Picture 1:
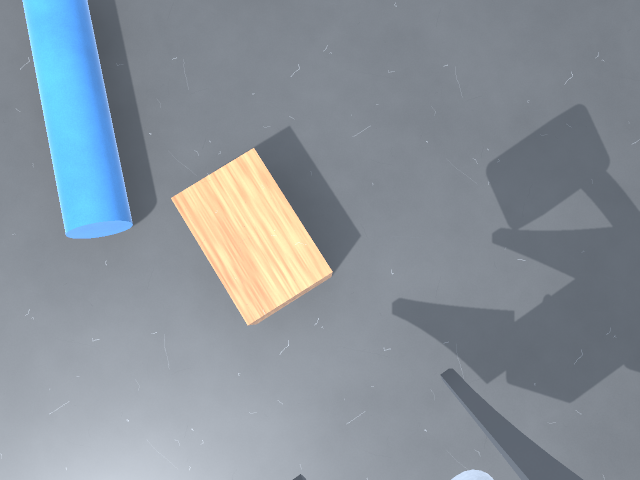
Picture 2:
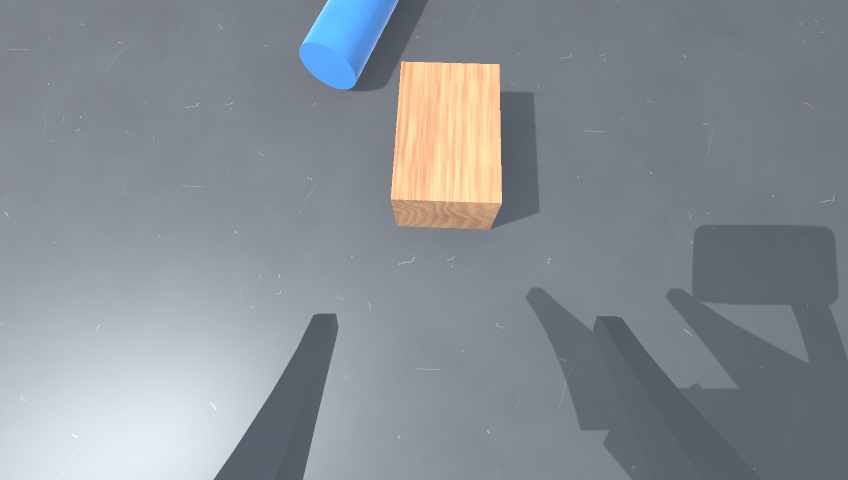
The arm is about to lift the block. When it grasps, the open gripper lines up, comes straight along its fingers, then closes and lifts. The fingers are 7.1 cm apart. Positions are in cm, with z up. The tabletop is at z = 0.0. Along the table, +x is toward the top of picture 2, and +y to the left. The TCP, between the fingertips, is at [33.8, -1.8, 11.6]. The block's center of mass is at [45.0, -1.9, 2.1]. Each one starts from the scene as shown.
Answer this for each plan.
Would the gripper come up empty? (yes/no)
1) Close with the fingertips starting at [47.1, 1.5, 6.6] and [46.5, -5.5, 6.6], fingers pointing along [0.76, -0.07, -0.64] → yes
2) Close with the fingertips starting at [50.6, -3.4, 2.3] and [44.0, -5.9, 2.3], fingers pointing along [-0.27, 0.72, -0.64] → yes
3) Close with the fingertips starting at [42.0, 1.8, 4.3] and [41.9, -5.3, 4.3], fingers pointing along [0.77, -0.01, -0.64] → yes
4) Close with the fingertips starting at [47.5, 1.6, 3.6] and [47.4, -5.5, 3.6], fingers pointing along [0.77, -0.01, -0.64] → no
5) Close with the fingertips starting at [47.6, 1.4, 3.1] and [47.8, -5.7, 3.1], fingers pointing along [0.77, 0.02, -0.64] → no
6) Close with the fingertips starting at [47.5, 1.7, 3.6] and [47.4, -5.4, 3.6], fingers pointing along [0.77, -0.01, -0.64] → no
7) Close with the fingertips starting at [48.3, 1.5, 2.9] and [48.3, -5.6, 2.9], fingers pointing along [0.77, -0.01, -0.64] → no
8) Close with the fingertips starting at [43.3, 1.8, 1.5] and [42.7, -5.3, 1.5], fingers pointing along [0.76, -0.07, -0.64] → no
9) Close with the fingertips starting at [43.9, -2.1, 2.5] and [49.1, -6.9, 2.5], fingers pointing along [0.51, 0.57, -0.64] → yes
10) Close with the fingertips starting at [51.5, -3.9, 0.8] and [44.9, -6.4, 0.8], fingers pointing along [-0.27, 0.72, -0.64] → yes
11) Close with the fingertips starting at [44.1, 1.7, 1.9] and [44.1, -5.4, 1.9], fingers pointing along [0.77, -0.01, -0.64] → no
